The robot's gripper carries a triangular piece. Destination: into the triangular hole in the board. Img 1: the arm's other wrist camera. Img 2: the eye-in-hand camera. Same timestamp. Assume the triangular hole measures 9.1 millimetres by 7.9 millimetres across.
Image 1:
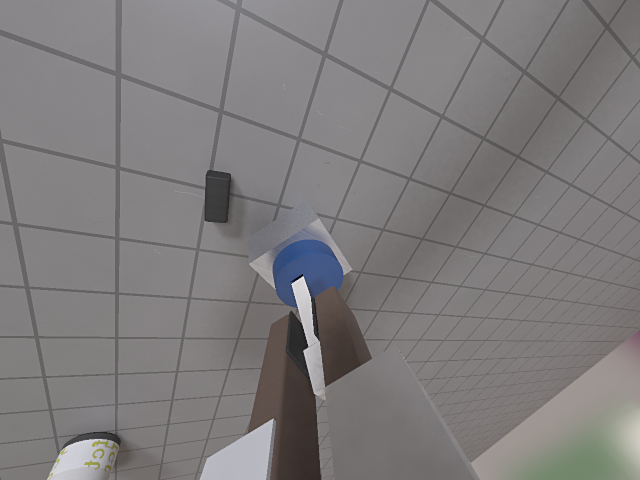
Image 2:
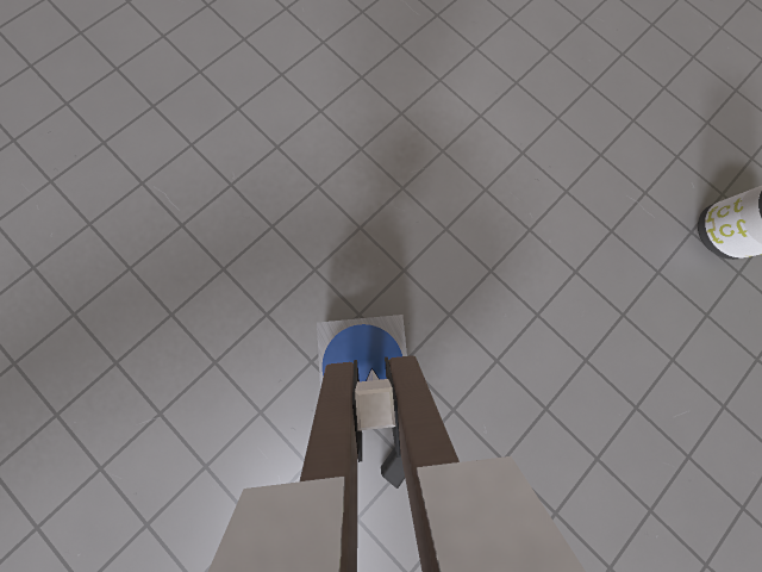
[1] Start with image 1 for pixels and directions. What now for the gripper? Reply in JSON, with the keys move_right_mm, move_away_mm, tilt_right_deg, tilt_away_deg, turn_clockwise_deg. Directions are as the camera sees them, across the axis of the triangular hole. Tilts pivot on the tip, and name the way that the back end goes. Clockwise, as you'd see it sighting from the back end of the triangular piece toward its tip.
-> {"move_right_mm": 0.0, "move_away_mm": 0.2, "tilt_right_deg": 0, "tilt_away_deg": 0, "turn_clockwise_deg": 0}
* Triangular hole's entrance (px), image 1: (299, 280)
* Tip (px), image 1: (299, 282)
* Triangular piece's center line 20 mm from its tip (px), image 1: (307, 307)
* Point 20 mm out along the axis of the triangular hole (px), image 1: (306, 304)
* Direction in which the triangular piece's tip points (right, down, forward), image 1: [-0.27, -0.51, 0.82]
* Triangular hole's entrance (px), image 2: (372, 377)
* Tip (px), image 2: (372, 378)
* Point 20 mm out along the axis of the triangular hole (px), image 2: (373, 384)
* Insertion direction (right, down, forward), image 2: [-0.04, 0.17, 0.98]
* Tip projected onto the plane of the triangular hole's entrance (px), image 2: (372, 378)
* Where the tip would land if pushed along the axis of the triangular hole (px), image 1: (298, 280)
